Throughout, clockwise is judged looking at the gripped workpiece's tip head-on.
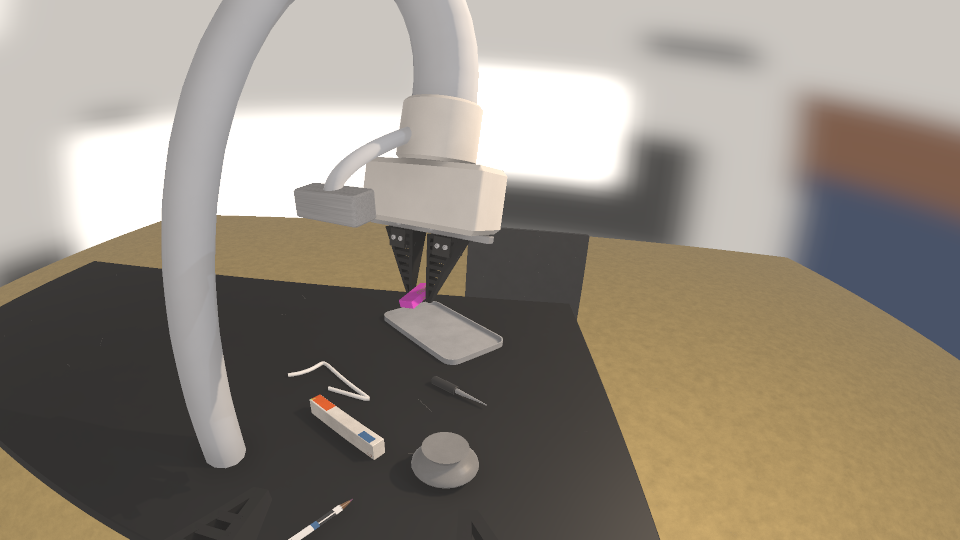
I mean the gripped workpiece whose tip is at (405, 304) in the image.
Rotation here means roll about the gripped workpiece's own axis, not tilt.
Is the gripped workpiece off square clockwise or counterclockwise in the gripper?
counterclockwise
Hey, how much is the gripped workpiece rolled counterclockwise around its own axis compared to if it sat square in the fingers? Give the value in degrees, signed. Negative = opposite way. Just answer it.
10
